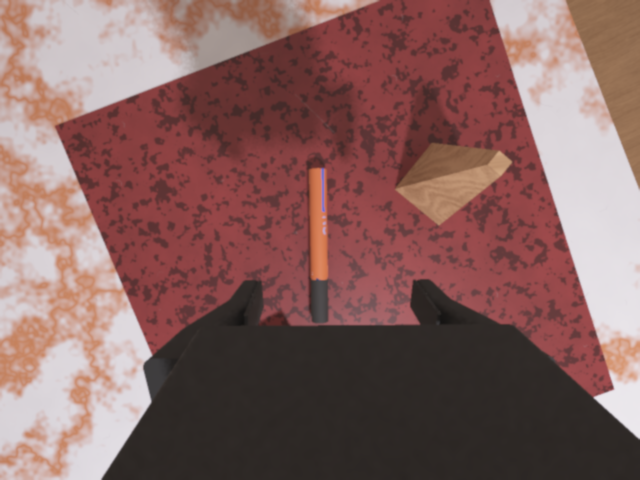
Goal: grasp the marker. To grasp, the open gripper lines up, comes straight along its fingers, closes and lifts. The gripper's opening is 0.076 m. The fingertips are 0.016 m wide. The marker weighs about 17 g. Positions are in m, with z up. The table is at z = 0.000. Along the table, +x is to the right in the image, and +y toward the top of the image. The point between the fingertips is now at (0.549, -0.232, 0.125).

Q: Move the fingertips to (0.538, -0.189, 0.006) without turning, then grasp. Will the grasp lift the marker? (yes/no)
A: yes

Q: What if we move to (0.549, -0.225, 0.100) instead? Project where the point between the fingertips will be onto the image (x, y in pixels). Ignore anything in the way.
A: (334, 271)

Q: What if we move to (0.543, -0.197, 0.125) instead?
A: (324, 225)
